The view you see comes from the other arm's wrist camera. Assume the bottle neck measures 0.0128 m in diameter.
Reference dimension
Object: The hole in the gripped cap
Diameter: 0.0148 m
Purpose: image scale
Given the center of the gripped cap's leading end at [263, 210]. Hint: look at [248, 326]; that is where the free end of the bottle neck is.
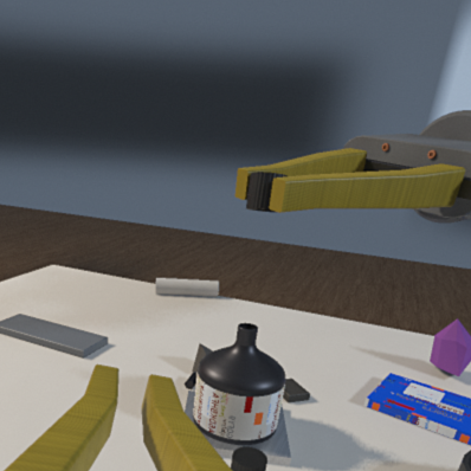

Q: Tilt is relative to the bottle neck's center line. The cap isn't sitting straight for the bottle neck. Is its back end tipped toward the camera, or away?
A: Away
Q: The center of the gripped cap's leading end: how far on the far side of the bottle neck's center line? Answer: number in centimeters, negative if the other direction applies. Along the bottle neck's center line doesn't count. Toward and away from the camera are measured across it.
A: 0.07
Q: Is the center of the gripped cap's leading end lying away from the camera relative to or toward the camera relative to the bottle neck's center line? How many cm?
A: away, 0.07 cm
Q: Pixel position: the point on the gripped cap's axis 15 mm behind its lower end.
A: [268, 182]
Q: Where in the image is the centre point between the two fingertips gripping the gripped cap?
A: [258, 189]
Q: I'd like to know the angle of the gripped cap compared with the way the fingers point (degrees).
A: 78°
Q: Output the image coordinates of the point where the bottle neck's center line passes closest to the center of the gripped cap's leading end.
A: [264, 210]
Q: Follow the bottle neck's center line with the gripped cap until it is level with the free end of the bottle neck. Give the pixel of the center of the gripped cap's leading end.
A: [247, 325]
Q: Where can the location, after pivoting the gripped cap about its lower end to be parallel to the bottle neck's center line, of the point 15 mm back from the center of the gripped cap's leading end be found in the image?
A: [267, 181]
